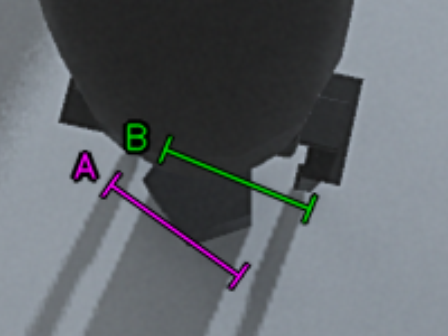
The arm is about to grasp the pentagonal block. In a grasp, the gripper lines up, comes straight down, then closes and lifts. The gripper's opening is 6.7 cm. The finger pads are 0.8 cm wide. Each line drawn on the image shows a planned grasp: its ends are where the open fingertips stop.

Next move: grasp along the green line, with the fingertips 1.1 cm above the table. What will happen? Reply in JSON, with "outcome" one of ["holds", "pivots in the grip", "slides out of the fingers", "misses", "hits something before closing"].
{"outcome": "holds"}
